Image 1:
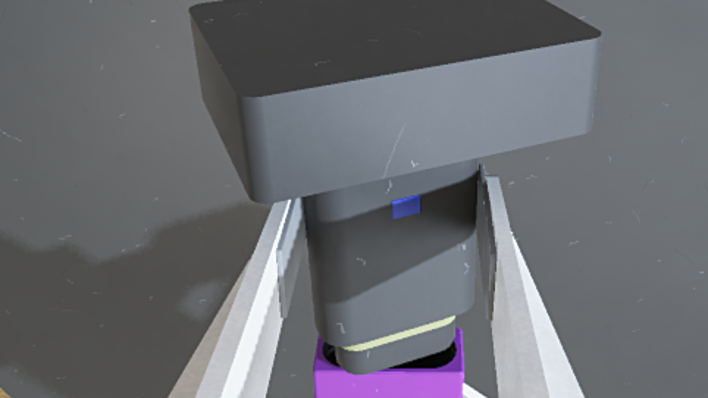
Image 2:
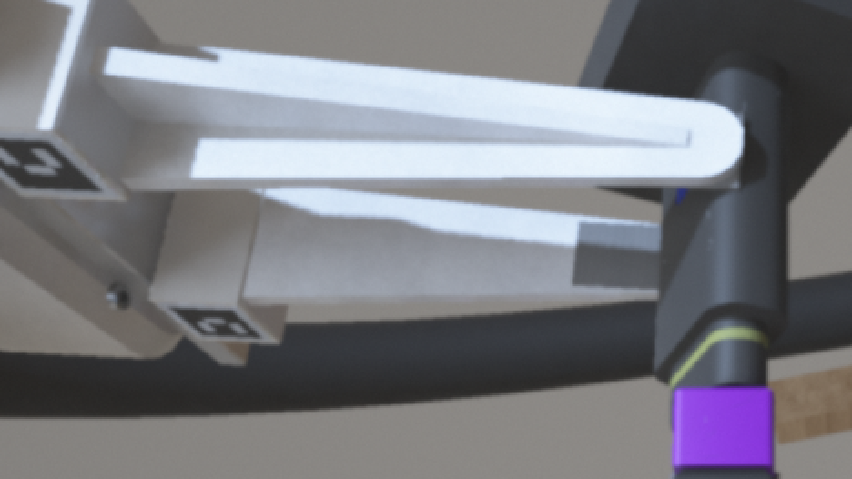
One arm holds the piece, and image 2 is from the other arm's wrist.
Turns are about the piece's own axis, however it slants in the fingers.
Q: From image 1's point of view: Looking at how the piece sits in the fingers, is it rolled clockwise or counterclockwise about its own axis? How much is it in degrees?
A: Counterclockwise, 23.6°
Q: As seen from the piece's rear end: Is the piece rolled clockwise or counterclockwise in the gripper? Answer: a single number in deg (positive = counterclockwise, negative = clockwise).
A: 23.6
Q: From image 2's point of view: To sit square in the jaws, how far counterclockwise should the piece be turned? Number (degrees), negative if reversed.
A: 23.6
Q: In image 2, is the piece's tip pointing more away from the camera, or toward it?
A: Toward
